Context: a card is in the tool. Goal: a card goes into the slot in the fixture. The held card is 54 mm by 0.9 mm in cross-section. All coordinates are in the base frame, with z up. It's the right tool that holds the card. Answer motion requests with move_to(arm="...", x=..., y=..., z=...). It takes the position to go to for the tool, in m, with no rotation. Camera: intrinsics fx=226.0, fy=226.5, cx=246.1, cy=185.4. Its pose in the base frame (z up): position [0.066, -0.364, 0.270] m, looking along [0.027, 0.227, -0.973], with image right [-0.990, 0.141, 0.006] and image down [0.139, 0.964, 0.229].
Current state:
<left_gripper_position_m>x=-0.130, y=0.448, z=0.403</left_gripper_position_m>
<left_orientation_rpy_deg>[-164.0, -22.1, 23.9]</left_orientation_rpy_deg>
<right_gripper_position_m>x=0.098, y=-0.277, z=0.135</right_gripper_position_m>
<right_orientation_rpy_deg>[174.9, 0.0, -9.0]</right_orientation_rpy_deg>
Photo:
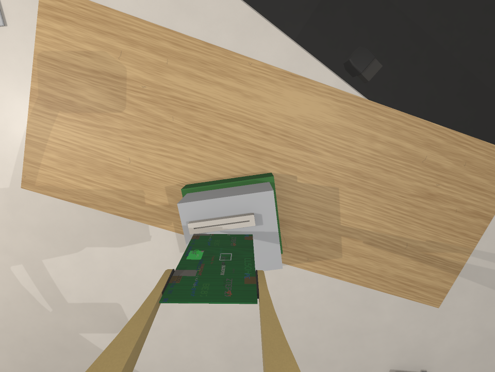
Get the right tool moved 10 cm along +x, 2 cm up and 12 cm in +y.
move_to(arm="right", x=0.198, y=-0.157, z=0.155)
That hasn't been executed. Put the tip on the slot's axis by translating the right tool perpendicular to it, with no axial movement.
move_to(arm="right", x=0.100, y=-0.282, z=0.135)
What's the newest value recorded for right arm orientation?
[174.9, 0.0, -9.0]
